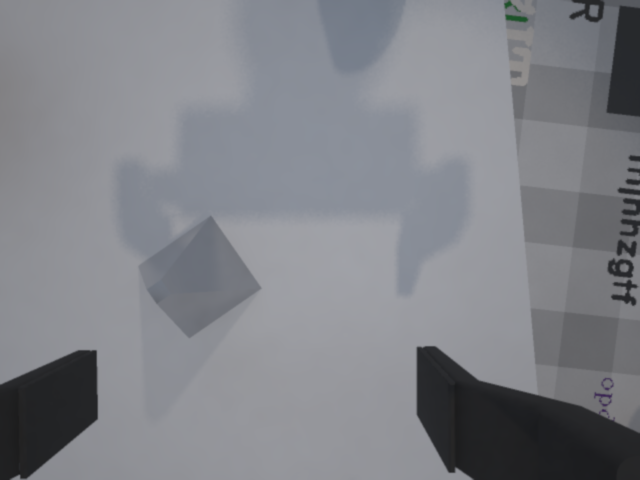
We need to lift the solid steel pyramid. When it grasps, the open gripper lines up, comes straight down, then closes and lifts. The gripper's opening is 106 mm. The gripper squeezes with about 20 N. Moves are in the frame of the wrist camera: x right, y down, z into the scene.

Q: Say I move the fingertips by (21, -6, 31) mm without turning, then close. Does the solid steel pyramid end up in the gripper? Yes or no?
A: No
